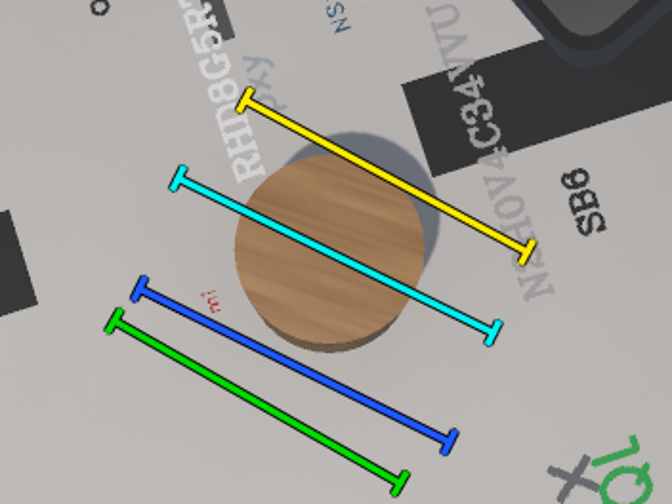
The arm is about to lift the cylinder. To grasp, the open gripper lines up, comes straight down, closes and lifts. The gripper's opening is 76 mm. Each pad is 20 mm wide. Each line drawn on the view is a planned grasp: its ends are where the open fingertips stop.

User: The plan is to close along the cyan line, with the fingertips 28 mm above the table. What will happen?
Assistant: It's held firmly, and lifts cleanly.
